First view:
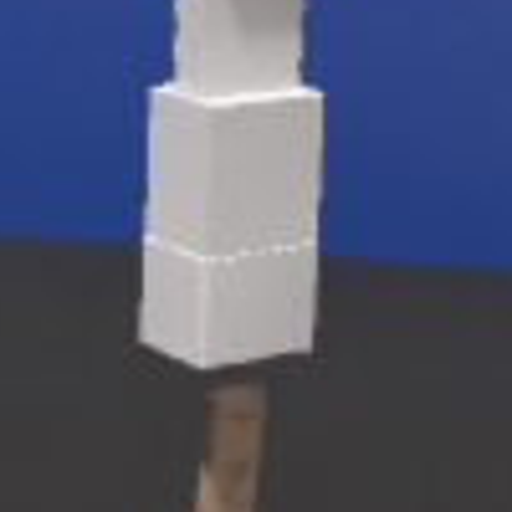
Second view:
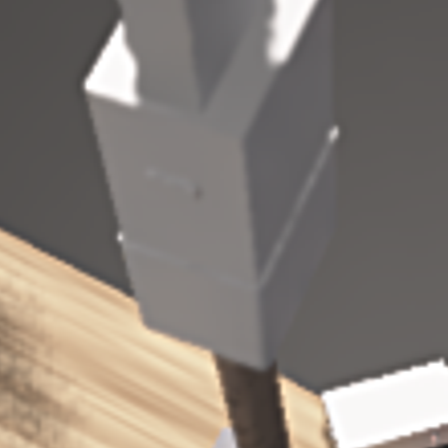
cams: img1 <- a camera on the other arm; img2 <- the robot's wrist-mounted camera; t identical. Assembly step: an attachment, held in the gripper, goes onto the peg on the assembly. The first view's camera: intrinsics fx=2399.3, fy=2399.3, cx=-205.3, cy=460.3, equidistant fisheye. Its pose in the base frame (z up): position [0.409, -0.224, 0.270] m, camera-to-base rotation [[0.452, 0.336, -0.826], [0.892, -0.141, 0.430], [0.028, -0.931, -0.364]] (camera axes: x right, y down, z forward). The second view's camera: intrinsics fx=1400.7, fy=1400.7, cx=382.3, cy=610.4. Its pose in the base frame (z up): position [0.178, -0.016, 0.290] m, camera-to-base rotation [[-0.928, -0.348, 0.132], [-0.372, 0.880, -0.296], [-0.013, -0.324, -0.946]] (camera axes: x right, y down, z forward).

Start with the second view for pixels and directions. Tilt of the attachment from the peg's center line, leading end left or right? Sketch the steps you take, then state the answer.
Leading end at (241, 274)
20 mm back along its center line: (221, 111)
If it were straight, that would be at (209, 114)
The difference has a component of 11.8 px right
At about 14.44 px/mm, that's 11.8 / 14.44 = 0.8 mm
Its tail end leans asin(0.8 / 20) = 2° that way, so its leading end points left
Answer: Left

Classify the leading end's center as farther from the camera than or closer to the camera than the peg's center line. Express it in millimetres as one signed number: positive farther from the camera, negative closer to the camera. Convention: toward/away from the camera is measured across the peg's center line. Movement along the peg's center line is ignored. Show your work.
The second view: leading end at (241, 274), peg at (238, 325)
The first view: leading end at (226, 345), peg at (236, 387)
Let g be the gap along the axis, d the offset away from the second view's camera, and s the offset to the right in the second view
s ≈ 1.1 mm
In the second view it looks 4.1 mm out along the axis: 0.52 g + 0.86 d - 0.01 s = 4.1
In the first view it looks 4.3 mm out along the axis: 0.95 g - 0.31 d + 0.1 s = 4.3
Solving: g = 5.0 mm, d = 1.8 mm
Answer: 1.8

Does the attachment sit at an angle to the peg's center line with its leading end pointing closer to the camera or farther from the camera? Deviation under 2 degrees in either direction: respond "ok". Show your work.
Leading end at (241, 274)
20 mm back along its center line: (221, 111)
If it were straight, that would be at (209, 114)
The difference has a component of 1.4 px farther from the camera
At about 11.95 px/mm, that's 1.4 / 11.95 = 0.1 mm
Its tail end leans asin(0.1 / 20) = 0° that way
Answer: ok

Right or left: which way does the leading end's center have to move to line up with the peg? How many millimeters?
Left, 1.1 mm
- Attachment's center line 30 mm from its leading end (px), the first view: (237, 73)
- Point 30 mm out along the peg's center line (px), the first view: (260, 120)
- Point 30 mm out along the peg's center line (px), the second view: (188, 89)
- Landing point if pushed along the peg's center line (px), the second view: (247, 306)
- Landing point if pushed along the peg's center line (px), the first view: (222, 389)

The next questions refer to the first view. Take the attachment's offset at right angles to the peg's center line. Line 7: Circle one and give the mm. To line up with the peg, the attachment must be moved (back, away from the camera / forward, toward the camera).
Back, away from the camera, 1.3 mm

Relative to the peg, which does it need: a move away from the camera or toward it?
away

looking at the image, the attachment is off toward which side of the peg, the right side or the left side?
the left side

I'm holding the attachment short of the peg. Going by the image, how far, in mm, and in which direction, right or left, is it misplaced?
1.5 mm, left

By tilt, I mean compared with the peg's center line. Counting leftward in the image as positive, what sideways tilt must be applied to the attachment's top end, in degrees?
-2°

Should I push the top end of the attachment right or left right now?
Right
